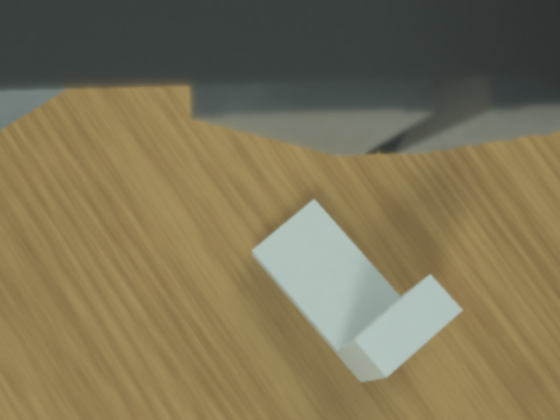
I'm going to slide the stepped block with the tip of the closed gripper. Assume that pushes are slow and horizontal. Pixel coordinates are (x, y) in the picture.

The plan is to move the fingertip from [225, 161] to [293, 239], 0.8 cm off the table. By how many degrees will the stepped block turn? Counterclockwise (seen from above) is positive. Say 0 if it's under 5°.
0
